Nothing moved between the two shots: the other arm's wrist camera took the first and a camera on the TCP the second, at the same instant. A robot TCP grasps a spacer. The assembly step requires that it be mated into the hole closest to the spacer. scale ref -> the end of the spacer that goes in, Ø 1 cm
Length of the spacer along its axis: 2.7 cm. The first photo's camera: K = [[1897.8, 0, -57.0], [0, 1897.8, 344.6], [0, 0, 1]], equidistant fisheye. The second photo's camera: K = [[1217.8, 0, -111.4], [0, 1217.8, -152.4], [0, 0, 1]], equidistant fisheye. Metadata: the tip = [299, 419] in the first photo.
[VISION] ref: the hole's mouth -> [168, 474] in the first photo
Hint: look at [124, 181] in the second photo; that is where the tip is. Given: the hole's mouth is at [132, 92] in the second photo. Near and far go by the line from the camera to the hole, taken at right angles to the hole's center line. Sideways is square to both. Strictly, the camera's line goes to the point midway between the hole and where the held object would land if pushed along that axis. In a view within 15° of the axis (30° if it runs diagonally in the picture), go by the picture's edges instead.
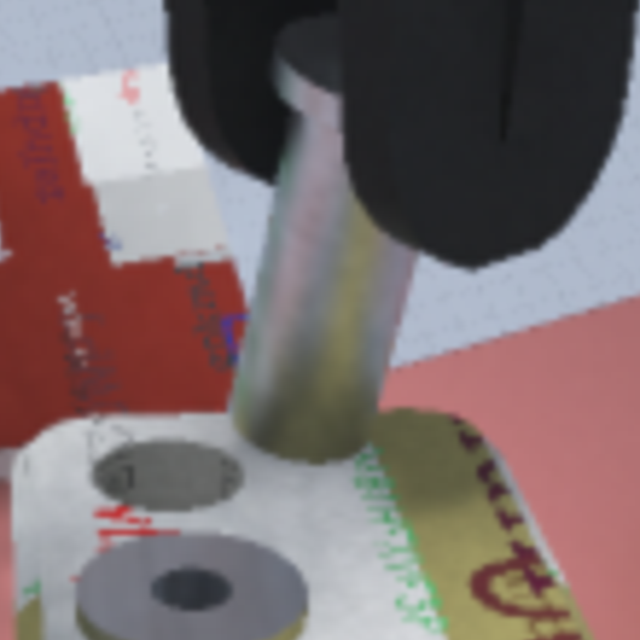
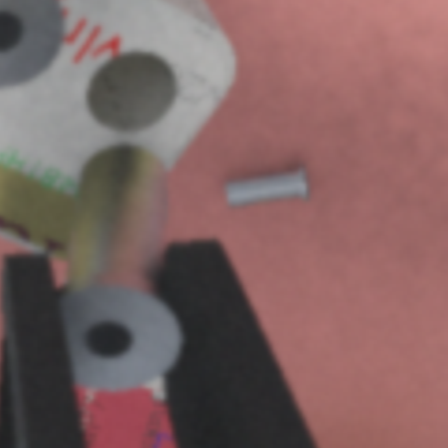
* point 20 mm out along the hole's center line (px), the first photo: [171, 187]
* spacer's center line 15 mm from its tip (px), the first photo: [344, 232]
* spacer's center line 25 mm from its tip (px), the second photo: [110, 325]
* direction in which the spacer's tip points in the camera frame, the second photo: [0.22, -0.31, 0.92]
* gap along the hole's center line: 1.3 mm
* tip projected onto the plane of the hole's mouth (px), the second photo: [122, 175]
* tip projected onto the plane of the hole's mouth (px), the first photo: [298, 435]
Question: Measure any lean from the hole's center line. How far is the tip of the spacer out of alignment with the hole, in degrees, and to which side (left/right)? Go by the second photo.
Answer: 13 degrees, right
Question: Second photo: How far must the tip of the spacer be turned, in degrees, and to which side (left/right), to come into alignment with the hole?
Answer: 13 degrees, left
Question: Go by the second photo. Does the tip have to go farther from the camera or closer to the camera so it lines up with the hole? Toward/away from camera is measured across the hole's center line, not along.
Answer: closer
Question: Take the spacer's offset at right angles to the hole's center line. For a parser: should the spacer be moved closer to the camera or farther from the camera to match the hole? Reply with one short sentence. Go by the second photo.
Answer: It should be moved closer to the camera.
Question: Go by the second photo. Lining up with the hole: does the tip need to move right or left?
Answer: right
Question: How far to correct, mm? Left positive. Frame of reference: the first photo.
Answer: 8.7 mm
